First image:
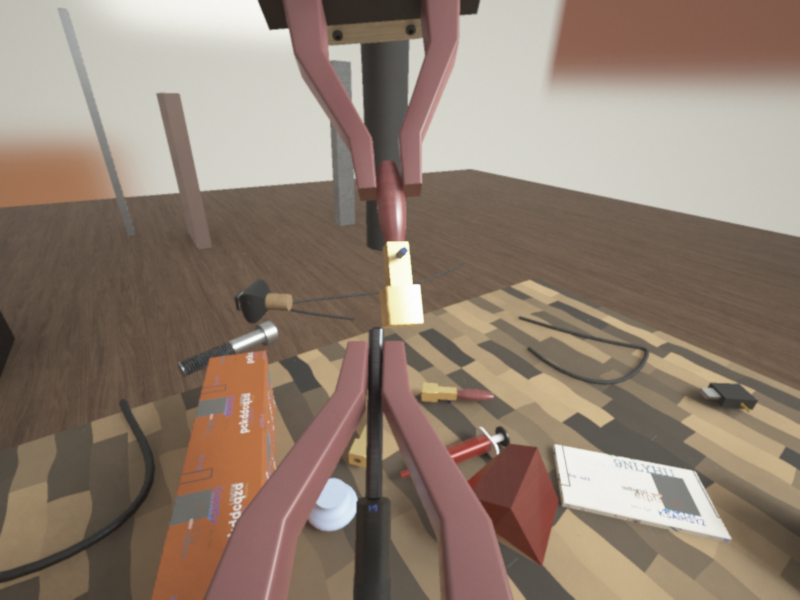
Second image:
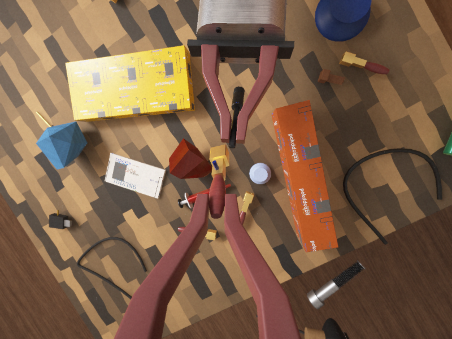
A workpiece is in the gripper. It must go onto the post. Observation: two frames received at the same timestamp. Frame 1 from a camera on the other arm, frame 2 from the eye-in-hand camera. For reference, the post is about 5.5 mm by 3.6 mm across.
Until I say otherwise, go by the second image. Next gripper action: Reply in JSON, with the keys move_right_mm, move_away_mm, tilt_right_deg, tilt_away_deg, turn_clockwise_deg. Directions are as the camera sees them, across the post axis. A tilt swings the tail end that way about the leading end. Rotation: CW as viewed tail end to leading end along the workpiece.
{"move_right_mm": 8.9, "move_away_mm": -4.7, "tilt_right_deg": -4, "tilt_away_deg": 8, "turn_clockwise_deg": 15}

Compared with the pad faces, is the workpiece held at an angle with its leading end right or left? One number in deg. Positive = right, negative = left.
0

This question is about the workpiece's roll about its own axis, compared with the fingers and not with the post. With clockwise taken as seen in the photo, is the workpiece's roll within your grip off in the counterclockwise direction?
Yes

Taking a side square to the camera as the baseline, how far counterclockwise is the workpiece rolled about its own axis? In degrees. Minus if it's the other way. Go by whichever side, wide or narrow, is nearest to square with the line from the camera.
+20
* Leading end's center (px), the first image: [402, 325]
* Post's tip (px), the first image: [376, 327]
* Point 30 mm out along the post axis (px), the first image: [377, 249]
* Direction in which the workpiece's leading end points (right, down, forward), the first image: [0.09, 0.99, -0.13]
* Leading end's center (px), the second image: [220, 151]
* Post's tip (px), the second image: [231, 147]
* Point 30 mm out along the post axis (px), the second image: [228, 176]
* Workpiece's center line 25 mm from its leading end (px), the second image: [218, 172]
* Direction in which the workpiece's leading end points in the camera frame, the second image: [0.02, -0.67, 0.74]
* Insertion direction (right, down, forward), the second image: [0.11, -0.76, 0.64]
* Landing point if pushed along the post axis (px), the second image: [220, 149]
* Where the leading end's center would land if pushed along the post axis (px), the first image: [402, 329]

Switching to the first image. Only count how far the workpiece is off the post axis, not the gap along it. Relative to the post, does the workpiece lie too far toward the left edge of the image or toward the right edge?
It lies too far toward the right edge.

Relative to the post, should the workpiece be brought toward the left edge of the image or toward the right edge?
It should be brought toward the left edge.

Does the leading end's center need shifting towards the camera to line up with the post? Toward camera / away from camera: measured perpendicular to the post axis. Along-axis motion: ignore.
Yes

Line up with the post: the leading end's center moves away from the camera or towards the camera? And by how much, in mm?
3.3 mm towards
